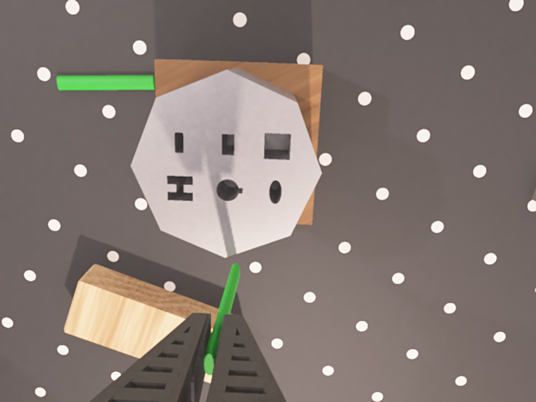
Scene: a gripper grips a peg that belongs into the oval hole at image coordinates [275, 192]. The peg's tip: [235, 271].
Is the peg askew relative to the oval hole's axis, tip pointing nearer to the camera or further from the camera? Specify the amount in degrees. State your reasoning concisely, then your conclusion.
Tip at [235, 271]
50 mm back along its center line: [212, 354]
If it were straight, that would be at [220, 350]
The difference has a component of 5.5 px further from the camera
At about 3.09 px/mm, that's 5.5 / 3.09 = 1.8 mm
Its back end leans asin(1.8 / 50) = 2° that way, so its tip points nearer to the camera
Final answer: Nearer, 2°

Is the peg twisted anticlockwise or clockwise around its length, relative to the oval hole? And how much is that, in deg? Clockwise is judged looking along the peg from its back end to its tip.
0°

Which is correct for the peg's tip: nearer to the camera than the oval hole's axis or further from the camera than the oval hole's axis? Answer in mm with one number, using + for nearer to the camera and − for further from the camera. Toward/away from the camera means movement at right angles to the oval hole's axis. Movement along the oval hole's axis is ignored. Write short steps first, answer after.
Tip at [235, 271], oval hole at [275, 192]
Gap along the axis ≈ 0.3 mm
Pushed straight in, it lands at [235, 271]
Its miss has a component of 83.8 px further from the camera
Scale that way ≈ 2.53 px/mm
Offset = 83.8 / 2.53 = 33.1 mm
Final answer: -33.1

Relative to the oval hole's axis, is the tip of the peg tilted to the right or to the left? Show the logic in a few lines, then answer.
Tip at [235, 271]
50 mm back along its center line: [212, 354]
If it were straight, that would be at [220, 350]
The difference has a component of 7.5 px to the left
At about 3.61 px/mm, that's 7.5 / 3.61 = 2.1 mm
Its back end leans asin(2.1 / 50) = 2° that way, so its tip points to the right
Final answer: Right

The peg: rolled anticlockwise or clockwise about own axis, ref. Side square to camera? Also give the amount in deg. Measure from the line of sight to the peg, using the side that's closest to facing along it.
Anticlockwise, 13°

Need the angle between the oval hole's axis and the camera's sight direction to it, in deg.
16°

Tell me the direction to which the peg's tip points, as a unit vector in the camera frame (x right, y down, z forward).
[0.07, -0.33, 0.94]

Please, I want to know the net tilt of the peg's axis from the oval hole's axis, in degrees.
3°
